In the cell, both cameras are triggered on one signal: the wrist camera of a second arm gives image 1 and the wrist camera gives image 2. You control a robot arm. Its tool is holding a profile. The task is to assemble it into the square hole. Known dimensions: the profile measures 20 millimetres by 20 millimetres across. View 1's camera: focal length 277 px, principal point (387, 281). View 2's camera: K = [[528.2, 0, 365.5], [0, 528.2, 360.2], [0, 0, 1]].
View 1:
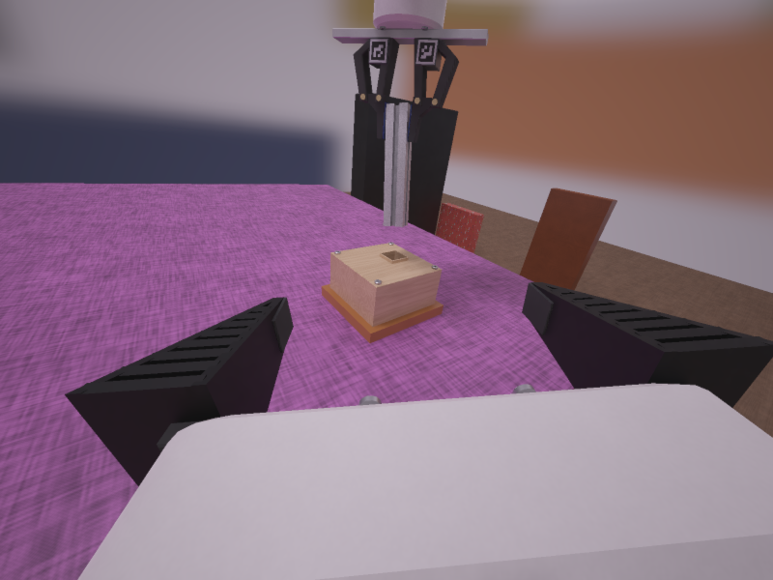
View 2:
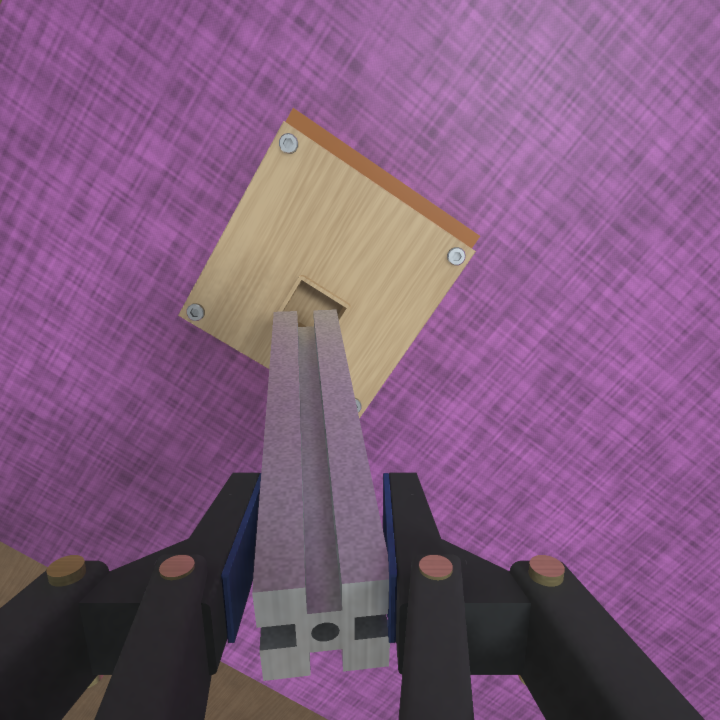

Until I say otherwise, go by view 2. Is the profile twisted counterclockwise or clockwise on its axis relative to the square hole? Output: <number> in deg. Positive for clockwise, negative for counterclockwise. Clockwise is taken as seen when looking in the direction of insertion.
-33
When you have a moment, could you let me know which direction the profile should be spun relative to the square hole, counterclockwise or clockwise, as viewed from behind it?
Clockwise
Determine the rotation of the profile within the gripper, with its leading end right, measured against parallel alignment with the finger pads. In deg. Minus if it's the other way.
-7
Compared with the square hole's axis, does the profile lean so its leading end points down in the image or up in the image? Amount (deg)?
up, 9°
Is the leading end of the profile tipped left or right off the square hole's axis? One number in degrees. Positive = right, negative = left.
-8
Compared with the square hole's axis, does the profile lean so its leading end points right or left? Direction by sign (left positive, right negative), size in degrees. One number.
8
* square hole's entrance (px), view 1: (393, 255)
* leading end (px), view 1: (395, 225)
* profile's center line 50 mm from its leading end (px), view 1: (397, 173)
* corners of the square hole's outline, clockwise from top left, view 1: (380, 253), (395, 250), (407, 257), (392, 260)
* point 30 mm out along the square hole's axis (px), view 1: (397, 228)
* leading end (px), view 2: (306, 339)
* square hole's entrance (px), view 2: (310, 315)
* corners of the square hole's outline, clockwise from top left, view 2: (301, 279), (346, 308), (319, 350), (274, 323)
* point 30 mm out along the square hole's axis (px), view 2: (300, 336)
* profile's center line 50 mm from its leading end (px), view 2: (311, 423)
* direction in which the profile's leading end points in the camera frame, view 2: [-0.13, -0.45, 0.88]
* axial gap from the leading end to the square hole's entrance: 32.3 mm
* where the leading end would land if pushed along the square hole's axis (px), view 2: (316, 316)
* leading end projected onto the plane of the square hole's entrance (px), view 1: (392, 254)
